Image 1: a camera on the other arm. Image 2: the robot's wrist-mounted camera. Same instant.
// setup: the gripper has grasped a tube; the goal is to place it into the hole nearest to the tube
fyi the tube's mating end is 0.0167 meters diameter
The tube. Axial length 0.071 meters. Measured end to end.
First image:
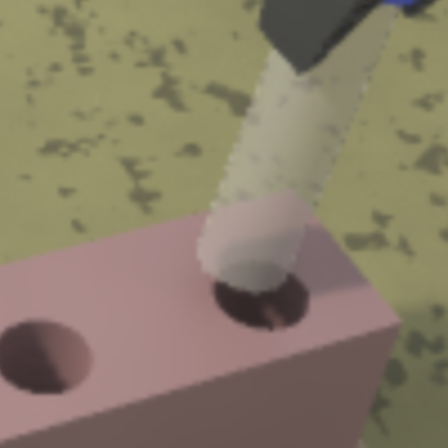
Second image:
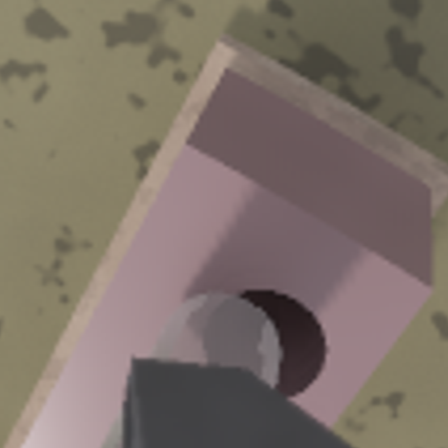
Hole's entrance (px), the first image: (261, 294)
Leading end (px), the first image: (239, 265)
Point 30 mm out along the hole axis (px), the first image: (295, 171)
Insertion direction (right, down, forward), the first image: [-0.03, 0.69, 0.72]
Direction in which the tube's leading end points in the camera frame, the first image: [-0.18, 0.76, 0.63]
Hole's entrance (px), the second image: (264, 346)
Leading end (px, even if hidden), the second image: (220, 349)
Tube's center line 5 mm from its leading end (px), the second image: (216, 361)
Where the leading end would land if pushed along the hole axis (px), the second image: (224, 338)
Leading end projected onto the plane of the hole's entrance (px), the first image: (236, 277)

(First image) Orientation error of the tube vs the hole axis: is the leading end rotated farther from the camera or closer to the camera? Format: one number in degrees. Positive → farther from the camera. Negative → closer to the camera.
-9

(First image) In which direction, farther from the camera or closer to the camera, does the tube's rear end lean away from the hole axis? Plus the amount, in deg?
9° farther

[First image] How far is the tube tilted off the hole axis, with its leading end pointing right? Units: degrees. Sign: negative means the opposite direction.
-6

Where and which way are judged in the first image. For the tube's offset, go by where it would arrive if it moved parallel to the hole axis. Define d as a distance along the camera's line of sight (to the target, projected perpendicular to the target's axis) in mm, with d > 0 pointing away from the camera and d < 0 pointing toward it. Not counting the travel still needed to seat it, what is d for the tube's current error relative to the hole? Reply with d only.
3

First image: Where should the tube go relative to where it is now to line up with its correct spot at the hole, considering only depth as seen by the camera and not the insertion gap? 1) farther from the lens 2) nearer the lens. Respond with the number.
2

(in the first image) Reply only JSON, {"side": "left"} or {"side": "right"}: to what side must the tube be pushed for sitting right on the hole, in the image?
{"side": "right"}

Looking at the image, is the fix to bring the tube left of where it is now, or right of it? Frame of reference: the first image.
The fix is to bring it right.

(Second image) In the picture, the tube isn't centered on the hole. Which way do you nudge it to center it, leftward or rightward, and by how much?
Rightward, 6 mm

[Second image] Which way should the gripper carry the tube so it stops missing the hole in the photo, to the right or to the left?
It should carry it to the right.
